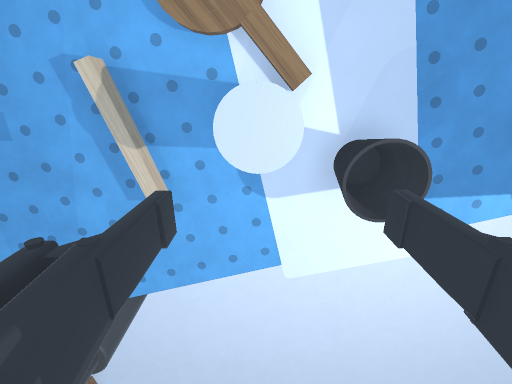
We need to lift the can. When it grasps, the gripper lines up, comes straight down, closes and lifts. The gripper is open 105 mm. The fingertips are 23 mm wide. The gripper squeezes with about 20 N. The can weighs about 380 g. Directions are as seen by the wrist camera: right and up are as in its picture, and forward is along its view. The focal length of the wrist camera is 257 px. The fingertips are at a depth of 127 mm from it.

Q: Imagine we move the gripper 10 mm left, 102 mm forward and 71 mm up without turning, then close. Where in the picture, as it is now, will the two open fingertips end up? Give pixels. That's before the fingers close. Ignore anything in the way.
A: (199, 123) and (316, 122)

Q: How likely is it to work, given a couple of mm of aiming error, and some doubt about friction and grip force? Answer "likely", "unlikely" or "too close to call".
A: likely

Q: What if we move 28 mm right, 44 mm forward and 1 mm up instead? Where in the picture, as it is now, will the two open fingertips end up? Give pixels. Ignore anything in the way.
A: (236, 205) and (394, 205)

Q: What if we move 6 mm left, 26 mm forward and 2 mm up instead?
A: (178, 205) and (354, 204)

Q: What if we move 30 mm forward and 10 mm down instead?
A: (189, 224) and (361, 224)
